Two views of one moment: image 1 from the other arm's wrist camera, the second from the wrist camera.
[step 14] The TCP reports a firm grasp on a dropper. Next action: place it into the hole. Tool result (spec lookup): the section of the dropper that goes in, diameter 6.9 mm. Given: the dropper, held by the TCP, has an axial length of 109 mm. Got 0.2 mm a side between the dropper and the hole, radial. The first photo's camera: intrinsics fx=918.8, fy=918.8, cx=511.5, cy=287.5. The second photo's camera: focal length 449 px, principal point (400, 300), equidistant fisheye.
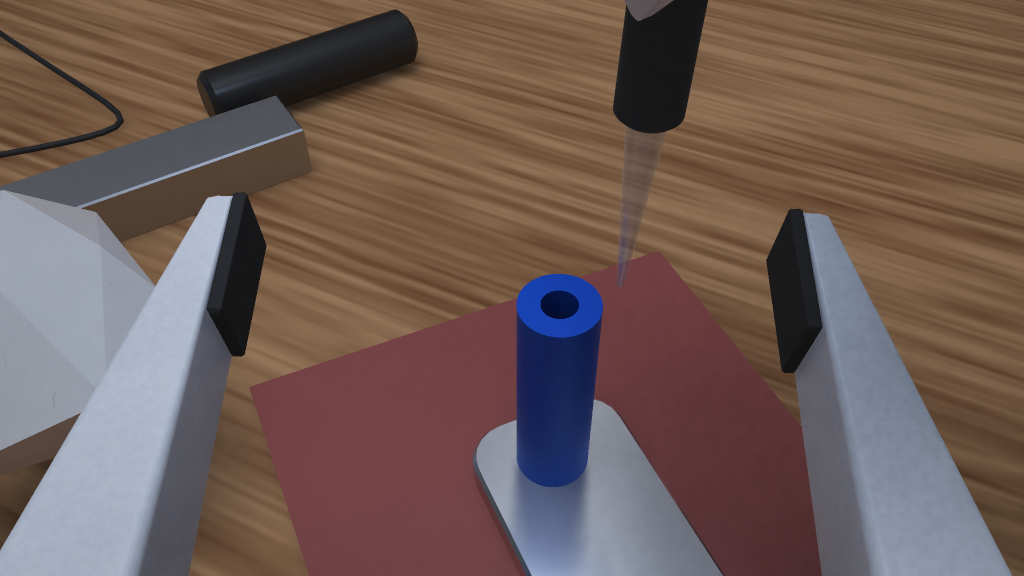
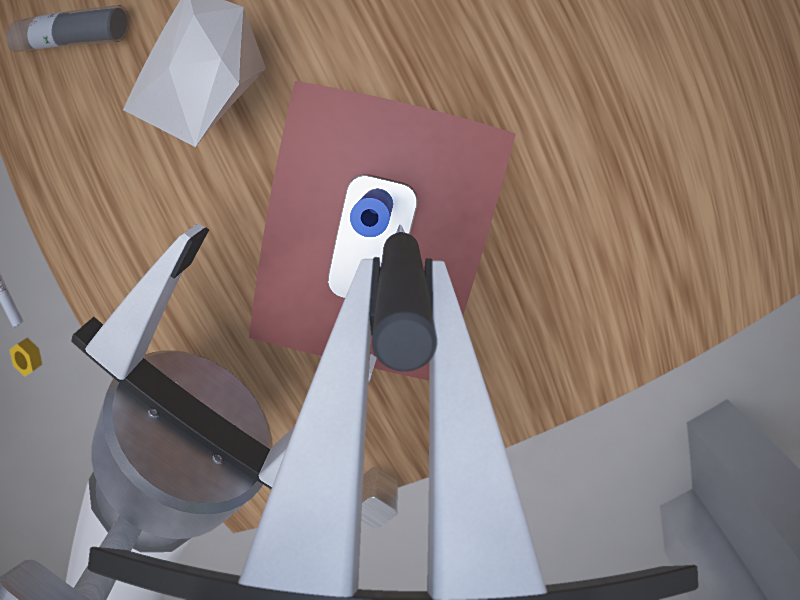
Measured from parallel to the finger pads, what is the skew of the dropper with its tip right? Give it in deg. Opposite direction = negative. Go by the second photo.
-1

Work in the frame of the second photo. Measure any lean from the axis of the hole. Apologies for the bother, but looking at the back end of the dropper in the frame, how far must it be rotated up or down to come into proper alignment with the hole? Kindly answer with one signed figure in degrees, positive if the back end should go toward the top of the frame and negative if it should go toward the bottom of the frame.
+2°

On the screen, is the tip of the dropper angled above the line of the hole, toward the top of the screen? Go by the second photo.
Yes

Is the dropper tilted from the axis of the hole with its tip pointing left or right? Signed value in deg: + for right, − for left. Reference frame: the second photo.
-1

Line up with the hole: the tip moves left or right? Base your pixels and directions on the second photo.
Left

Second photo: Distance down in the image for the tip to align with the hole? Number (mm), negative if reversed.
-3.3

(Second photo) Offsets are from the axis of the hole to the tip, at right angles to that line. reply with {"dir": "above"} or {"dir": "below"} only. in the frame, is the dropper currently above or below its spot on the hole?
{"dir": "below"}
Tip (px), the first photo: (620, 284)
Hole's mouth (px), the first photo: (559, 304)
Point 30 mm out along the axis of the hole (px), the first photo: (565, 181)
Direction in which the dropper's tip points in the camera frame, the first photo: [-0.03, 0.68, 0.73]
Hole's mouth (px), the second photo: (369, 217)
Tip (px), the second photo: (400, 226)
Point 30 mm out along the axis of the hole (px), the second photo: (362, 230)
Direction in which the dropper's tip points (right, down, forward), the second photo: [-0.01, -0.35, 0.94]
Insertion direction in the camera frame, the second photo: [0.01, -0.32, 0.95]
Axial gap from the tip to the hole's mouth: 0.2 mm
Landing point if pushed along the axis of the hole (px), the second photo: (400, 225)
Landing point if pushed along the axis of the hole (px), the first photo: (620, 285)
